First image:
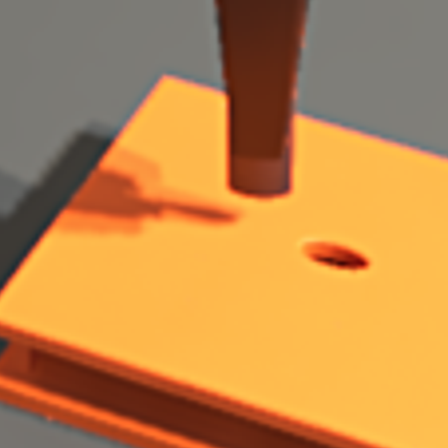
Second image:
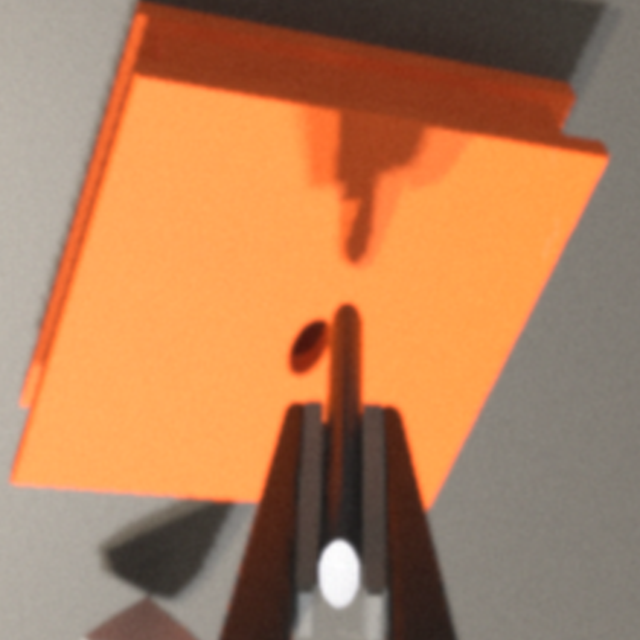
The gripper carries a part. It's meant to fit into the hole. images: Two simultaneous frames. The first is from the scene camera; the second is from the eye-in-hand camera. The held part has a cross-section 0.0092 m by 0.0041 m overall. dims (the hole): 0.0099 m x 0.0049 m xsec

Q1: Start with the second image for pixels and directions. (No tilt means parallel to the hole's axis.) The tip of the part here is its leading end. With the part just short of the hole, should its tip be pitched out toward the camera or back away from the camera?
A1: Out toward the camera

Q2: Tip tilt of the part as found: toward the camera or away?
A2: As found, the tip is tilted 5.0° away from the camera.

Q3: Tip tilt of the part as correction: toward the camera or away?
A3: As correction, the tip should be tilted 5.0° toward the camera.

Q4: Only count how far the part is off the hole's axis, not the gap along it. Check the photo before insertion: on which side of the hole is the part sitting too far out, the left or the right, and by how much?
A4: The right, 4.9 mm

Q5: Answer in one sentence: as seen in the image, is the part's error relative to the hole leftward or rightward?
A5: Its error is rightward.

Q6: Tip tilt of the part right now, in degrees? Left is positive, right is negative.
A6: -10.4°

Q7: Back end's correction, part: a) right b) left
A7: a

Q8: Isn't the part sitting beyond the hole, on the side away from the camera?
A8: No

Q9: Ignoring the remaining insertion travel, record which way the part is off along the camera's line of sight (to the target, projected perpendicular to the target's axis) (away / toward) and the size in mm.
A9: Toward, 10.4 mm

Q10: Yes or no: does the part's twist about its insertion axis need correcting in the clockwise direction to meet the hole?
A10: Yes

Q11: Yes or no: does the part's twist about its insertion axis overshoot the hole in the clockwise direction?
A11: No
